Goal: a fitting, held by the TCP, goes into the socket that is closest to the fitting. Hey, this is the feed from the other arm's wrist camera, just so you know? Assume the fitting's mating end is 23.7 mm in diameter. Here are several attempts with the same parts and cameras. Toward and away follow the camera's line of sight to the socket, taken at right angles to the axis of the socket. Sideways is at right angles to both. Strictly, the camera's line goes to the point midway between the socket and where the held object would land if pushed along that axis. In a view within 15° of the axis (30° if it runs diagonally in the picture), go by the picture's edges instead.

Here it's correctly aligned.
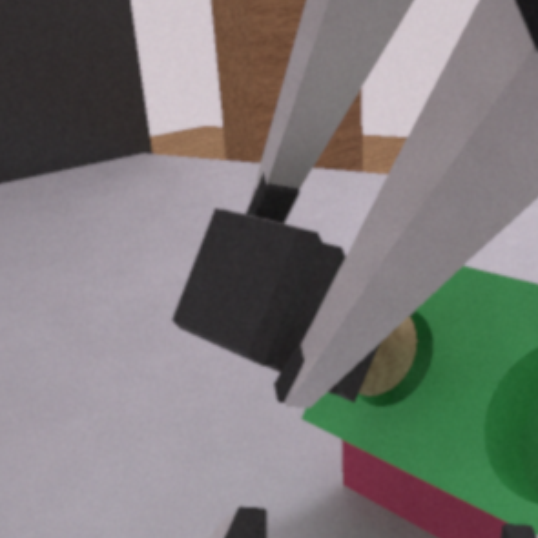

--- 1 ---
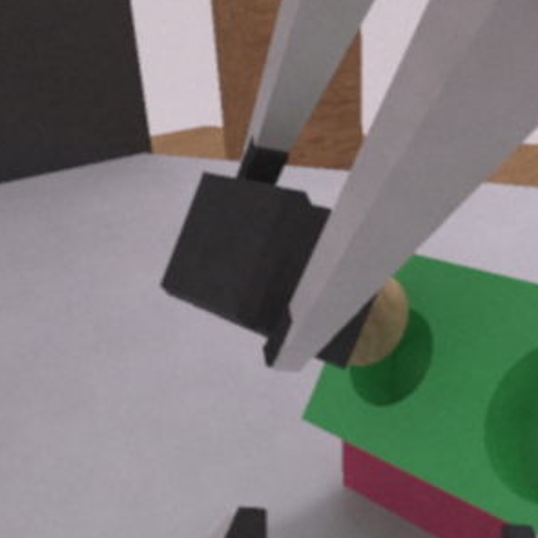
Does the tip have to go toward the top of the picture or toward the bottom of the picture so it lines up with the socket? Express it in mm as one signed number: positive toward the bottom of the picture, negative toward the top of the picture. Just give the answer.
5.6

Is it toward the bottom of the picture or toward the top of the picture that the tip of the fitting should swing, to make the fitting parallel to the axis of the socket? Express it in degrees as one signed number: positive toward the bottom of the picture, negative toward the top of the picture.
0.0

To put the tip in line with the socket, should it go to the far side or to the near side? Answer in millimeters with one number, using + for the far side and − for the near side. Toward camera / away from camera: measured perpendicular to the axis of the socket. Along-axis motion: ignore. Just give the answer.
-3.5

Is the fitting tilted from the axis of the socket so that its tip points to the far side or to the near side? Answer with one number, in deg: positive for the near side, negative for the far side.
0.0

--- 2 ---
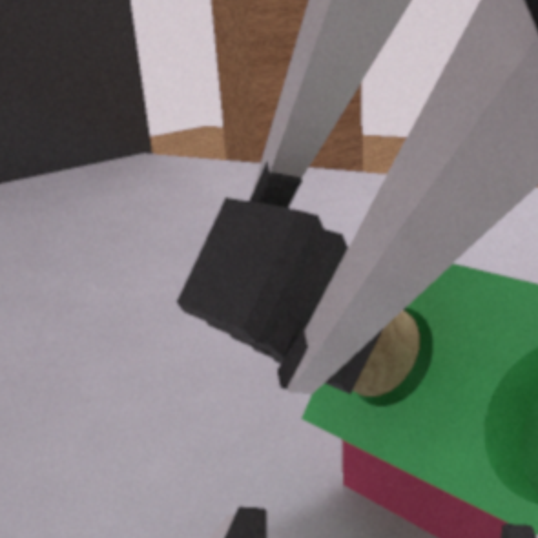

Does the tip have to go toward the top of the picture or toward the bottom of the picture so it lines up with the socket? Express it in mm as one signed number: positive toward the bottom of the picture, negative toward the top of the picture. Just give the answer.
-0.2

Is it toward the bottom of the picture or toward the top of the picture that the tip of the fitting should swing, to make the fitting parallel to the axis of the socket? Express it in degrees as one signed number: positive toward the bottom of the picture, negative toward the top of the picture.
-4.3

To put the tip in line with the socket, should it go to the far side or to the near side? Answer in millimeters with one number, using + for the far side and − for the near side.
-0.2

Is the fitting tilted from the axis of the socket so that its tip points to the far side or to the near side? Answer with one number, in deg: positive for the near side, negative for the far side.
5.1

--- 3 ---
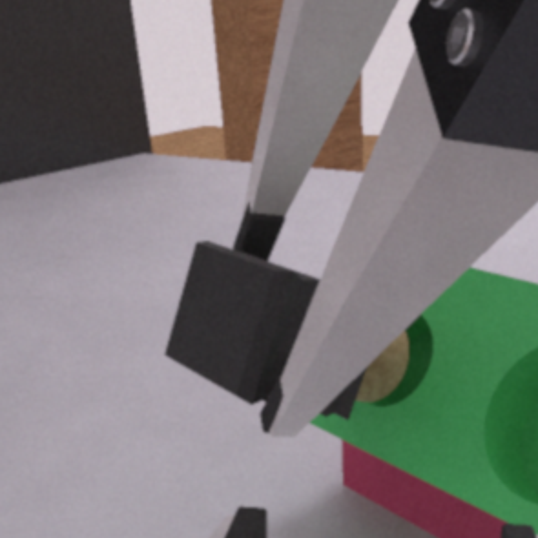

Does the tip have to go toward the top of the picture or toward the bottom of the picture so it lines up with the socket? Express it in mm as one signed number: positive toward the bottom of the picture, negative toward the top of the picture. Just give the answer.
-1.8

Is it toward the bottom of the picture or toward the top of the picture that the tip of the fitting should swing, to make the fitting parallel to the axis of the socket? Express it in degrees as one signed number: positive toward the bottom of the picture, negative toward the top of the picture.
7.5

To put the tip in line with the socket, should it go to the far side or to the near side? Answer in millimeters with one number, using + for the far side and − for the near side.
-1.7

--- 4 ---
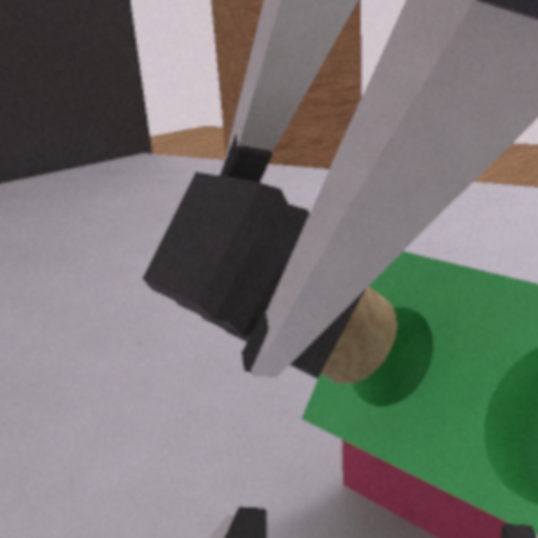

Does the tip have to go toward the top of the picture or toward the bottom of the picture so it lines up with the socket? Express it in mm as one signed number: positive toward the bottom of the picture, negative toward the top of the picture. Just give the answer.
0.2

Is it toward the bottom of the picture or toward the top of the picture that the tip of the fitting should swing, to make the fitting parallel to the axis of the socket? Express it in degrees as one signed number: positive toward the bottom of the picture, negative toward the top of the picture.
-5.1

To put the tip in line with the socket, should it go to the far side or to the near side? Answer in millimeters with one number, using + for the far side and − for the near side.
-0.6

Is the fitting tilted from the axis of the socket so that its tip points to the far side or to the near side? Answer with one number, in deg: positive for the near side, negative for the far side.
7.5

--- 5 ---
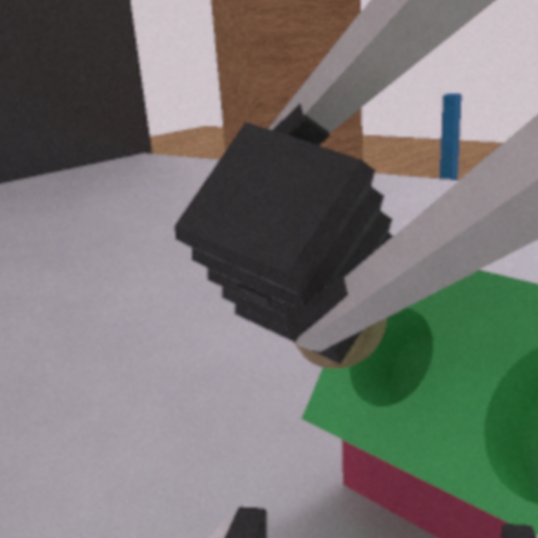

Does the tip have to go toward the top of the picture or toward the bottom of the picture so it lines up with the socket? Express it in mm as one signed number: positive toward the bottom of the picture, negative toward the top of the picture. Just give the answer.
1.0

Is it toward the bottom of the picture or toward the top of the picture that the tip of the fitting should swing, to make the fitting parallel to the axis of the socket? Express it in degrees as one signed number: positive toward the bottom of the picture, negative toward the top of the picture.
-17.8

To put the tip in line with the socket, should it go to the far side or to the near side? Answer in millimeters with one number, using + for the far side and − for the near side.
-5.5

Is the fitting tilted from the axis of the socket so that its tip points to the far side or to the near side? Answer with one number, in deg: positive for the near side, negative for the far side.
-15.5

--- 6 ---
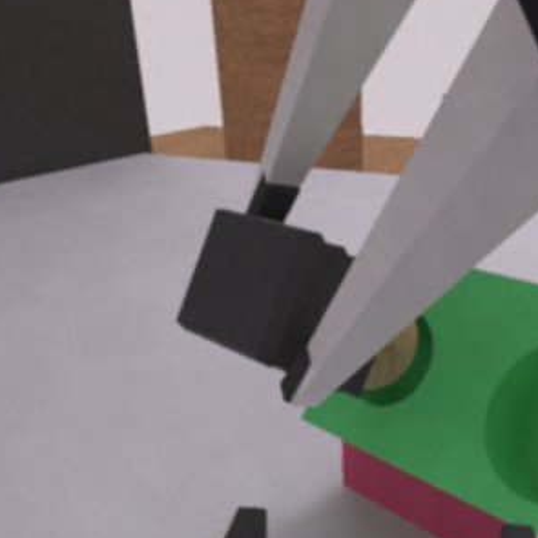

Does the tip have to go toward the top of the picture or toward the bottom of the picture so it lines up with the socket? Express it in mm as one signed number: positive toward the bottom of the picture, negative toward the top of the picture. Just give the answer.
1.5

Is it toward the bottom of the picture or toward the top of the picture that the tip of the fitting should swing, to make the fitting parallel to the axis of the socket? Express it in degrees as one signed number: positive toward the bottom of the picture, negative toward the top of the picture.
1.6

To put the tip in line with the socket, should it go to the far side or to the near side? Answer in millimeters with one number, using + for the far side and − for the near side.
-1.7

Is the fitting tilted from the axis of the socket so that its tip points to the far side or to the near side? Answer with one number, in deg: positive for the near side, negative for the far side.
-1.7

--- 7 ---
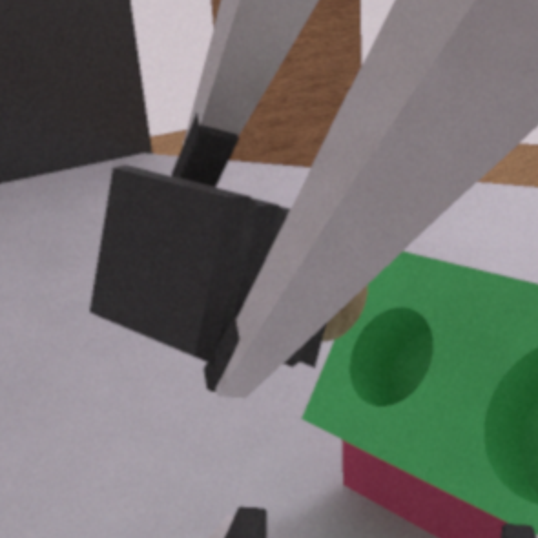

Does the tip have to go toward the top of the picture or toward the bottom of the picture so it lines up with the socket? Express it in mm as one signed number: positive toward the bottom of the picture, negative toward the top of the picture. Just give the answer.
7.1

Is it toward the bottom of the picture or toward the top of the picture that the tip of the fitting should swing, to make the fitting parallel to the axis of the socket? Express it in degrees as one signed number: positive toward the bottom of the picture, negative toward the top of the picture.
11.0

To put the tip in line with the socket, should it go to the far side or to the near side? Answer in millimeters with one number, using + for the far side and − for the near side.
1.8

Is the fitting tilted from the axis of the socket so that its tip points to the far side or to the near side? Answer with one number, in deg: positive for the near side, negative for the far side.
-12.4
